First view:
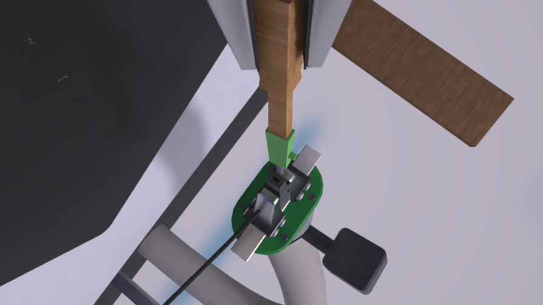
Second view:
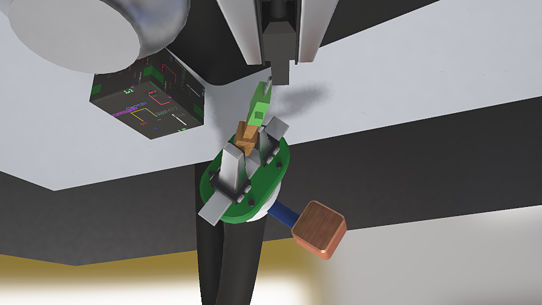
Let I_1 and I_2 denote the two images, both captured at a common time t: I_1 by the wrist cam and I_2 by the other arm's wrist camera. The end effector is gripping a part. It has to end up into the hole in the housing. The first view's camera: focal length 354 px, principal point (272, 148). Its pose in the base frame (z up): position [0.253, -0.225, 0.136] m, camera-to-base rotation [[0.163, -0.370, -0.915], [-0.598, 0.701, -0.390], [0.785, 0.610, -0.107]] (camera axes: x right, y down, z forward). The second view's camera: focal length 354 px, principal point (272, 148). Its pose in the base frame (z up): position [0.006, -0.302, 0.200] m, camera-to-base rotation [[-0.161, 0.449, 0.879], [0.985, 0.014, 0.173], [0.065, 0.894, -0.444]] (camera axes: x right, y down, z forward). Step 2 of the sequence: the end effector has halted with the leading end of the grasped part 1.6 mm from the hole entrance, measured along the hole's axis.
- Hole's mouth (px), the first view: (276, 179)
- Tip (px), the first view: (280, 173)
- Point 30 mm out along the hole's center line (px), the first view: (275, 165)
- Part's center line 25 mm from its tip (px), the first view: (280, 146)
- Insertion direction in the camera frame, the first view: [0.02, 0.27, 0.96]
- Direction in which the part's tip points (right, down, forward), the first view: [0.02, 0.51, 0.86]
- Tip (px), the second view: (270, 78)
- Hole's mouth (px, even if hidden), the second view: (280, 75)
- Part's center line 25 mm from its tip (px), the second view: (259, 104)
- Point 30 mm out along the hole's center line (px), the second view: (281, 117)
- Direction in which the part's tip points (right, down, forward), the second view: [0.18, -0.23, -0.96]
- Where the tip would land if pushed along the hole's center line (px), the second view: (270, 75)
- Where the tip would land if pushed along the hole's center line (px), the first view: (280, 174)
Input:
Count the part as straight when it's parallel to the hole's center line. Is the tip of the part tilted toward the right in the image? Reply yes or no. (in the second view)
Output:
yes
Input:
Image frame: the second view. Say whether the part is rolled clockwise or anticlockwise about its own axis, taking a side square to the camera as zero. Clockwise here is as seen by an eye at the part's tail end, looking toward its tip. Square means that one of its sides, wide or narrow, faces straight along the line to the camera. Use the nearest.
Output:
Clockwise
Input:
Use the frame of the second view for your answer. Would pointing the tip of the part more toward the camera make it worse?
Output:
Yes
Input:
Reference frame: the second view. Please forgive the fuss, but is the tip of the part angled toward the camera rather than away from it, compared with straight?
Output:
Yes
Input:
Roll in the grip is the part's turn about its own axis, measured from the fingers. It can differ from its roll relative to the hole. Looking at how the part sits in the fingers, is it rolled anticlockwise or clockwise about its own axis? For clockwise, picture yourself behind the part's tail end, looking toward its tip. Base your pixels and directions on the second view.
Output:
Clockwise
